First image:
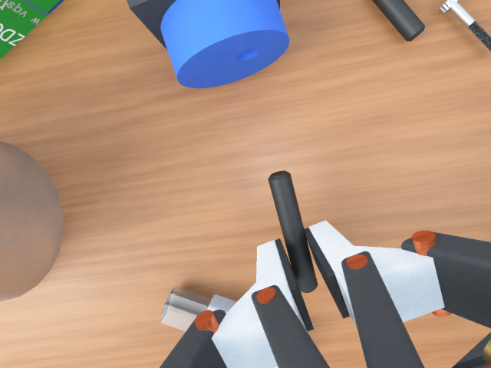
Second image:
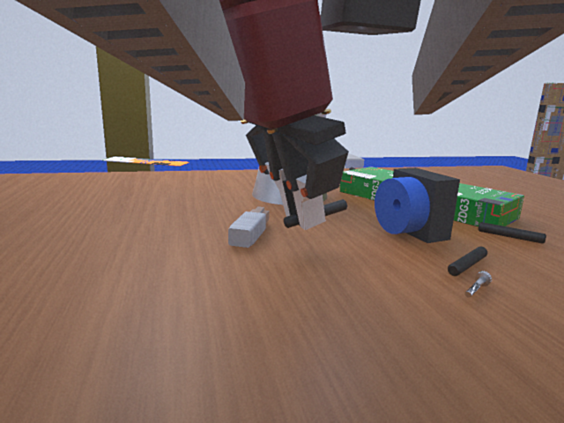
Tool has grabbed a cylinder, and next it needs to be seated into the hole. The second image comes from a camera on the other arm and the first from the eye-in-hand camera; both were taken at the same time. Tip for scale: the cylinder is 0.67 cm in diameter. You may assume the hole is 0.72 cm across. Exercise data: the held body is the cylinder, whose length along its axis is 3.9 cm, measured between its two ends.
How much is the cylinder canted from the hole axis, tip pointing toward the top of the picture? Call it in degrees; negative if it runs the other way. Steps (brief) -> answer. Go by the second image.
Tip at x=345, y=204
30 mm back along its center line: x=299, y=218
If it were straight, that would be at x=300, y=208
The difference has a component of 10.1 px toward the bottom of the picture
At about 1.75 px/mm, that's 10.1 / 1.75 = 5.8 mm
Its rear end leans asin(5.8 / 30) = 11° that way, so its tip points toward the top of the picture
=> 11
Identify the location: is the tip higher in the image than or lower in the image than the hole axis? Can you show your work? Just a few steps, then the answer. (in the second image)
Tip at x=345, y=204, hole at x=396, y=204
Gap along the axis ≈ 36.3 mm
Pushed straight in, it lands at x=394, y=199
Its miss has a component of 5.5 px toward the top of the picture
Scale that way ≈ 1.59 px/mm
Offset = 5.5 / 1.59 = 3.5 mm
=> higher
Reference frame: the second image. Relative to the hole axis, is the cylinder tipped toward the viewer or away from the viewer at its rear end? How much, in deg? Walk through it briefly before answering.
If it were straight, the cylinder would be seen about 58° from end-on
It's seen about 66° from end-on
Its rear end leans 66 - 58 = 8° away from the viewer, so its tip points toward the viewer
=> 8° away
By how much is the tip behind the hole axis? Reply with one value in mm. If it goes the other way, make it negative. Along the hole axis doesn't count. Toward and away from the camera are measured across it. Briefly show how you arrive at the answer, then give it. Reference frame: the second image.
The second image: tip at x=345, y=204, hole at x=396, y=204
The first image: tip at x=278, y=173, hole at x=248, y=54
Let g be the gap along the axis, d the offset away from the second image's camera, and s the offset downward in the second image
s ≈ -3.4 mm
In the second image it looks 29.2 mm out along the axis: 0.78 g + 0.63 d + 0.01 s = 29.2
In the first image it looks -2.6 mm across the axis (right is positive): -0.96 d + 0.28 s = -2.6
Solving: g = 36.1 mm, d = 1.7 mm
=> 1.7
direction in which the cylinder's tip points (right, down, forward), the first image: [-0.27, -0.93, -0.24]
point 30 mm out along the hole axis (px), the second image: x=356, y=208
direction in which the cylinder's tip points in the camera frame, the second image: [0.92, -0.28, 0.26]
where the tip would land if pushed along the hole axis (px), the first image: x=238, y=54
